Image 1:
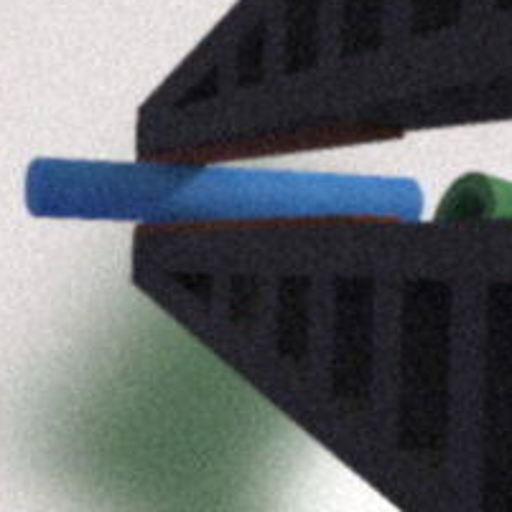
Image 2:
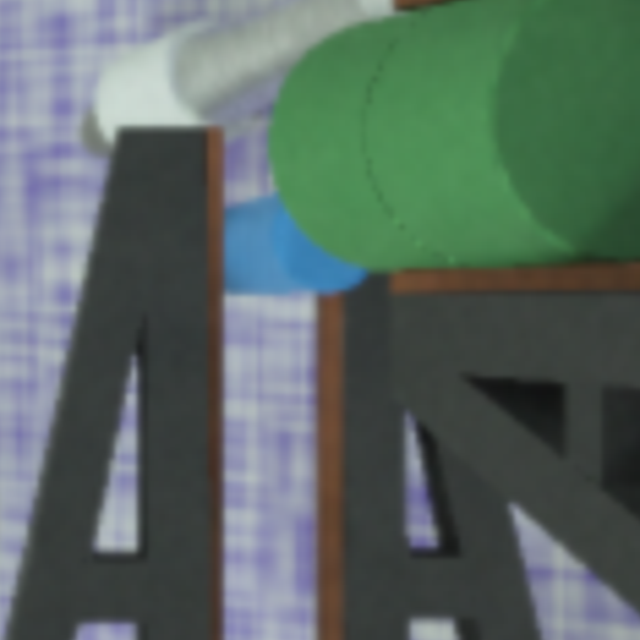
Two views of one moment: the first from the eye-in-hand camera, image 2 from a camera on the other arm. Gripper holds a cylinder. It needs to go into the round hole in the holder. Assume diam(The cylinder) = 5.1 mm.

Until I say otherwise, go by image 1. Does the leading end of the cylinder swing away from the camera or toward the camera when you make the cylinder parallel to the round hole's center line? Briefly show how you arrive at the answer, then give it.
If it were straight, the cylinder would be seen about 61° from end-on
It's seen about 59° from end-on
Its rear end leans 61 - 59 = 2° toward the camera, so its leading end points away from the camera
Answer: toward

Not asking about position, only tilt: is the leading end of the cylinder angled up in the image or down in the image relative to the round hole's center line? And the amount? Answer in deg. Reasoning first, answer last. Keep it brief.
Leading end at (410, 205)
30 mm back along its center line: (94, 189)
If it were straight, that would be at (103, 115)
The difference has a component of 73.5 px down in the image
At about 12.03 px/mm, that's 73.5 / 12.03 = 6.1 mm
Its rear end leans asin(6.1 / 30) = 12° that way, so its leading end points up in the image
Answer: up, 12 deg
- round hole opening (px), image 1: (460, 225)
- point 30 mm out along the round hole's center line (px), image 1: (170, 141)
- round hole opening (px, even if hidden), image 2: (386, 145)
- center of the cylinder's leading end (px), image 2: (328, 235)
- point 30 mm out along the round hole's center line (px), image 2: (177, 171)
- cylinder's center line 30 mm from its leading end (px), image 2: (252, 248)
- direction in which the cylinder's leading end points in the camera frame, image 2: [0.15, 0.00, -0.99]
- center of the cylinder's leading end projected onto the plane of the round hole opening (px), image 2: (389, 231)
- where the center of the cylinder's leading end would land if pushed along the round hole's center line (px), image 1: (482, 226)

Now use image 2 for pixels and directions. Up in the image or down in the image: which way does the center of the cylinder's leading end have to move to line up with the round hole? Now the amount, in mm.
up, 3.7 mm
